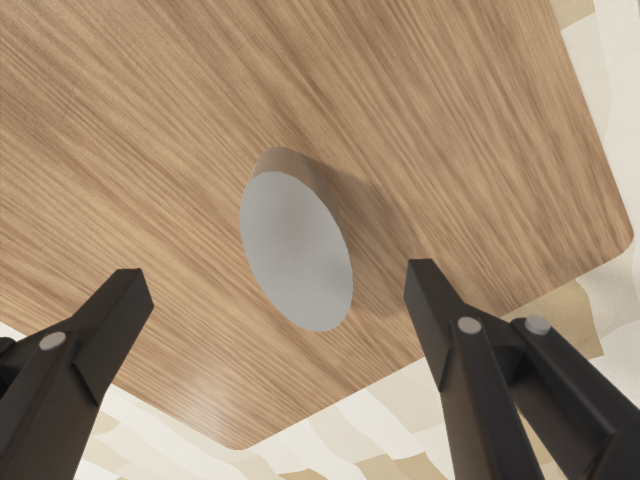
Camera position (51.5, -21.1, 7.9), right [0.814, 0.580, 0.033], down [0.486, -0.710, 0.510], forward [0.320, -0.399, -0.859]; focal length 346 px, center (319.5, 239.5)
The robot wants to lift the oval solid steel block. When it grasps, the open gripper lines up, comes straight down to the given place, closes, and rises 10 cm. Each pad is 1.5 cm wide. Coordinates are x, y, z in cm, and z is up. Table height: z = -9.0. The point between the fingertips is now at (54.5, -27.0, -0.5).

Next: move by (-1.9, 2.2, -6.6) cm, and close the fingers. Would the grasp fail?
Yes.

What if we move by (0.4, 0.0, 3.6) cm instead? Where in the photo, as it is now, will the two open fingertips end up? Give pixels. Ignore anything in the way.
(99, 403) and (459, 389)

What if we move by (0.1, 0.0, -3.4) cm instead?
(184, 233) and (385, 227)

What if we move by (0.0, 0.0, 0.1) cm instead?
(147, 290) and (406, 281)

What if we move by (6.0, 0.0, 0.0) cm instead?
(312, 362) and (527, 354)

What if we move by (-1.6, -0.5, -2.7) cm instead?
(130, 230) and (346, 223)

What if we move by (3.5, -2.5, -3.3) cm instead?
(231, 313) and (406, 307)

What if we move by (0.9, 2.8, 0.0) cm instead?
(217, 235) and (496, 226)

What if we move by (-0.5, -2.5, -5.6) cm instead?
(165, 242) and (333, 236)
